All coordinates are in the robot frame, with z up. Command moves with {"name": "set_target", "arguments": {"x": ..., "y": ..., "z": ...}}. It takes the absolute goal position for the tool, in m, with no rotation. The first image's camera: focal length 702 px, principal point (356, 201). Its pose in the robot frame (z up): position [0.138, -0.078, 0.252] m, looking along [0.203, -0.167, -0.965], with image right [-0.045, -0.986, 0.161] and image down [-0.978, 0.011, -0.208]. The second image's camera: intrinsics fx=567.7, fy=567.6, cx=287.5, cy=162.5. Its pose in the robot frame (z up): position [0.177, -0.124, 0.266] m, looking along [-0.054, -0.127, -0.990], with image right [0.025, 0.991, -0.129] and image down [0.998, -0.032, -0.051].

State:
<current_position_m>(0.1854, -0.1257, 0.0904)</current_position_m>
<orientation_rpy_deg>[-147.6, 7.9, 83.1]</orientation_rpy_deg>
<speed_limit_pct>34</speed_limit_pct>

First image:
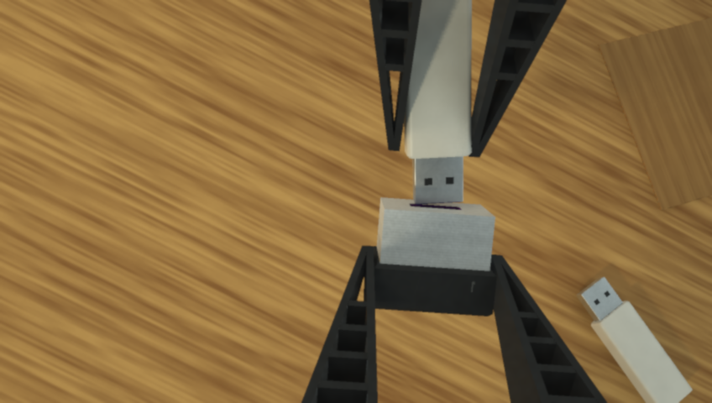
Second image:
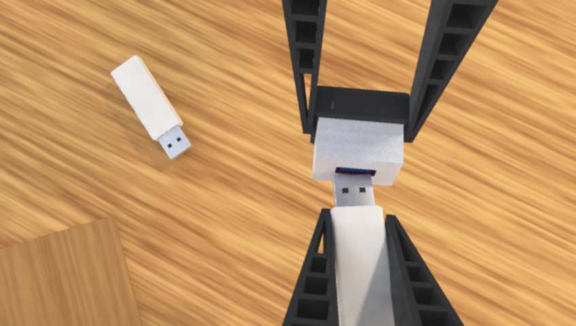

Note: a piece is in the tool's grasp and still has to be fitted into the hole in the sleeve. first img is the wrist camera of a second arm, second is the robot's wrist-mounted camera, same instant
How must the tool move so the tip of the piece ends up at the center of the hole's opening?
{"name": "set_target", "arguments": {"x": 0.1836, "y": -0.1243, "z": 0.0923}}
